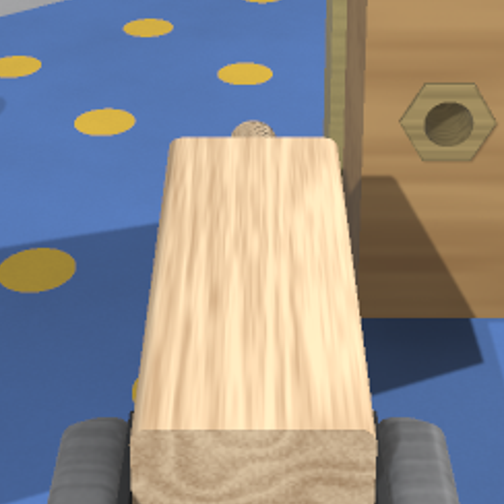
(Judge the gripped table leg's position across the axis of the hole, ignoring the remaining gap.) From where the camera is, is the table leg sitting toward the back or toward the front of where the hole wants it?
front

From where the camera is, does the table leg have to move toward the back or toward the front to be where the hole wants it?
back

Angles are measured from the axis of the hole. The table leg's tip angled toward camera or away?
toward

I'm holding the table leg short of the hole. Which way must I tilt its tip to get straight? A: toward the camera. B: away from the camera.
B

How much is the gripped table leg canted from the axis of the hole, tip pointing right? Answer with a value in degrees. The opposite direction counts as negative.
0

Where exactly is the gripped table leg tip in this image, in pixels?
[253, 140]

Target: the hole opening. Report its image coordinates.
[448, 124]

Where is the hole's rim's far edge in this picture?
[452, 146]

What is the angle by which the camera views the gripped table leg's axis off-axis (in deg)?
29 degrees

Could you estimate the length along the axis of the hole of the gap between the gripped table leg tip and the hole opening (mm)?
7.0 mm

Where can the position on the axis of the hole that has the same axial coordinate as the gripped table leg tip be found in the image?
[455, 143]

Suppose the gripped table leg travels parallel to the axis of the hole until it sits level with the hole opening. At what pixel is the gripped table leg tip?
[253, 121]

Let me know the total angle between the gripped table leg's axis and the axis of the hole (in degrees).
2 degrees
